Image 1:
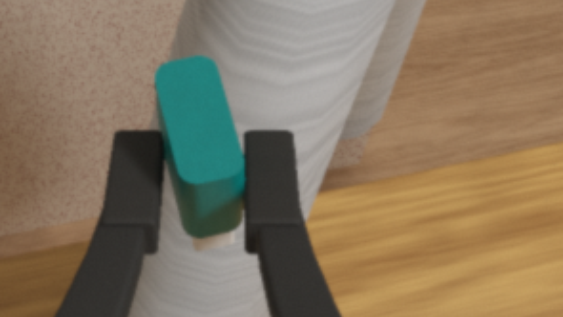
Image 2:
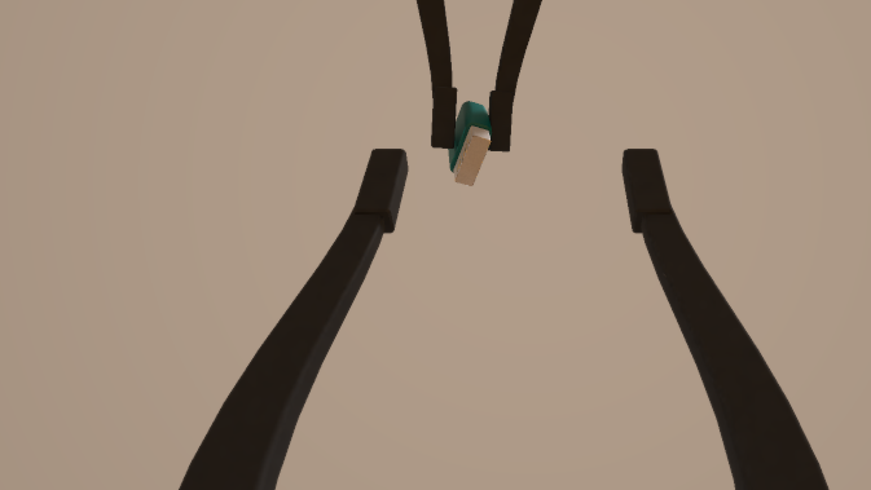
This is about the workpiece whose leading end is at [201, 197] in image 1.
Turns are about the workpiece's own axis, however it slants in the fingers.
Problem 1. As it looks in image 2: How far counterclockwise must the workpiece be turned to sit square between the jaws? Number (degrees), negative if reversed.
14

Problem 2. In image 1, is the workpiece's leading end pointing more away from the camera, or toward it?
Away

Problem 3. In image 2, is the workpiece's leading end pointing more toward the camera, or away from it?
Toward

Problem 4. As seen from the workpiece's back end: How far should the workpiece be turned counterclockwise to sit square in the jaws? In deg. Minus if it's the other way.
-14
